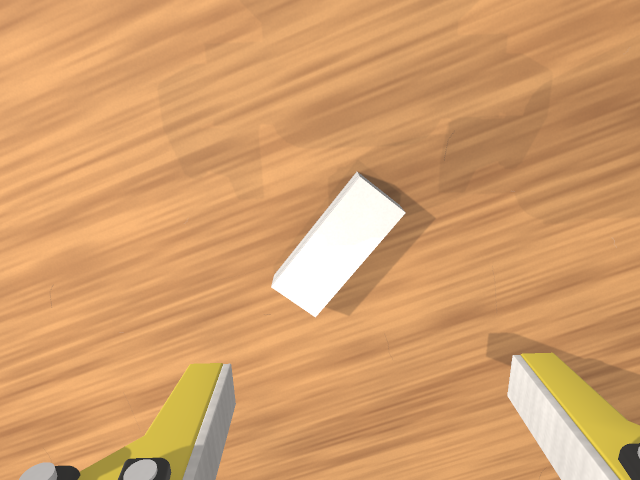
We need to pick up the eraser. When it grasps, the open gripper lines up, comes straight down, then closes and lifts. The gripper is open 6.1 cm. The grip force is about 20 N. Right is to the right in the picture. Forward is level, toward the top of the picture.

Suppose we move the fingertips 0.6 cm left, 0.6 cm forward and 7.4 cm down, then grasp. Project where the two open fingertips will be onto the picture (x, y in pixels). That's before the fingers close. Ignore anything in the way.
(254, 247) and (413, 242)

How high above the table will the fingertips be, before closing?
0.5 cm

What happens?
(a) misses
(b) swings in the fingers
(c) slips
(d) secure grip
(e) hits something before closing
d

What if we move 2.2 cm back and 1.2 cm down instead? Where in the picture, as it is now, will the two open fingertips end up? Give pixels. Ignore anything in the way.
(247, 422) and (477, 415)

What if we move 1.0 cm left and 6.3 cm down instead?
(240, 273) and (408, 267)

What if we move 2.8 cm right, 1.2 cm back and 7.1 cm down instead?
(342, 292) and (498, 287)

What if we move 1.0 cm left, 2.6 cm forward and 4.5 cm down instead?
(223, 216) and (424, 209)
